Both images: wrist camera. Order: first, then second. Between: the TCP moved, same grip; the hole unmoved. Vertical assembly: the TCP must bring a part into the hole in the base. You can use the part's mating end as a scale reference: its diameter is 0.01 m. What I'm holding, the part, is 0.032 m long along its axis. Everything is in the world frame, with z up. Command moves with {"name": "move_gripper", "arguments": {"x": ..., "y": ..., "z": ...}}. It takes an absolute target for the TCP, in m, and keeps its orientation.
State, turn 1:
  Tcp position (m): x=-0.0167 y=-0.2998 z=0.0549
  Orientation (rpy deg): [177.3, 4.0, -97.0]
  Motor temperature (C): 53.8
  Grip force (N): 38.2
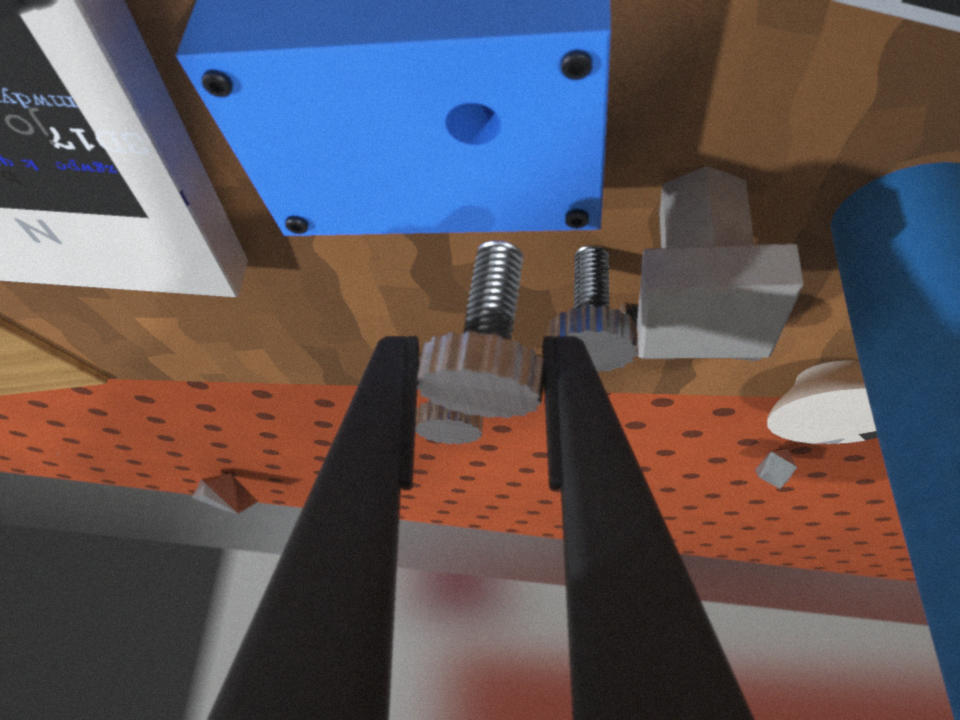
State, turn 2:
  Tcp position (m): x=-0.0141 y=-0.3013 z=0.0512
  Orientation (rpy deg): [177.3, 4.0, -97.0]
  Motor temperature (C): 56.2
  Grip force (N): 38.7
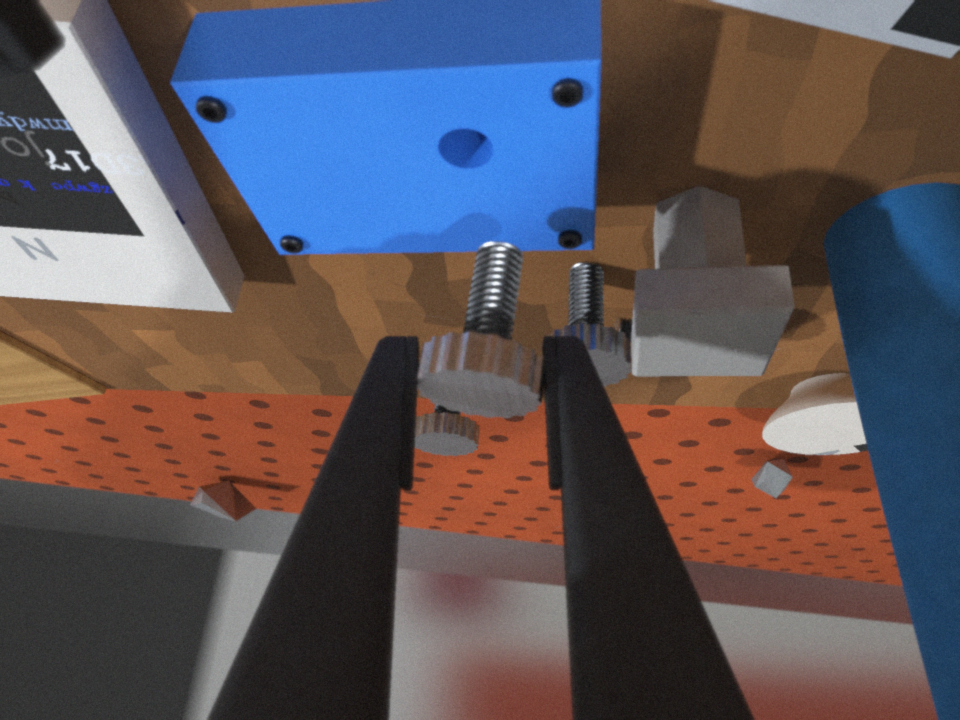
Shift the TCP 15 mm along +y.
{"name": "move_gripper", "arguments": {"x": -0.0141, "y": -0.2863, "z": 0.0512}}
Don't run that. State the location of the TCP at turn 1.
x=-0.0167 y=-0.2998 z=0.0549
